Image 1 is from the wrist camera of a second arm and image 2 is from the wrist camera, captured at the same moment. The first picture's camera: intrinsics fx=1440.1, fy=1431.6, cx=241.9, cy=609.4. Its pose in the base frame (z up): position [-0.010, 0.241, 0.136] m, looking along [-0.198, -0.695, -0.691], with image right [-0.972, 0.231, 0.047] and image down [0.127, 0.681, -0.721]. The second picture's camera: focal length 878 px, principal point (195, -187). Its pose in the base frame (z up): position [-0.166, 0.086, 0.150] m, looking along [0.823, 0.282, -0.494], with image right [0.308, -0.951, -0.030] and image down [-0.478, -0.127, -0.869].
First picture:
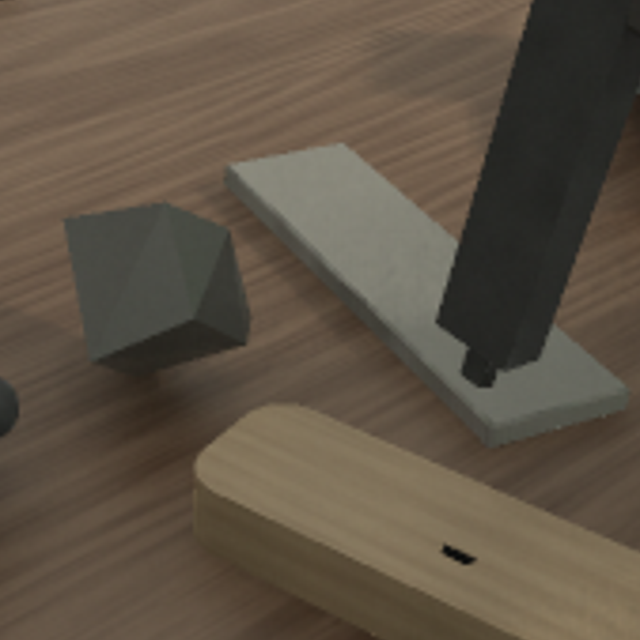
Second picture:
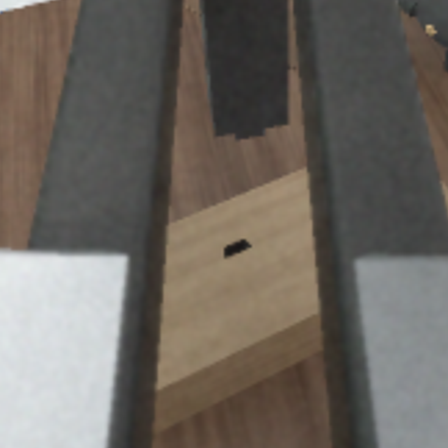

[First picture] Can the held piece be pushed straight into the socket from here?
No. Swing the held piece's back end 7° left and 4° closer to the camera, pivoting on its leading end. Twist it 16° counterclockwise, as seen from its back end. Shift the held piece 2 mm right and 1 mm closer to the camera. Then push it straight in.
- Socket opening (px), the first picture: (457, 555)
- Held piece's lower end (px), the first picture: (473, 379)
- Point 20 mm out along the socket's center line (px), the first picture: (482, 433)
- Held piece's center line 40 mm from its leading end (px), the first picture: (584, 48)
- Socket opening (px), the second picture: (236, 247)
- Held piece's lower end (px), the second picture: (249, 133)
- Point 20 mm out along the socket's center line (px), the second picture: (235, 168)
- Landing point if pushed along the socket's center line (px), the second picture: (249, 242)
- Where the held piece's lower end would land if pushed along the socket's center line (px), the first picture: (441, 548)
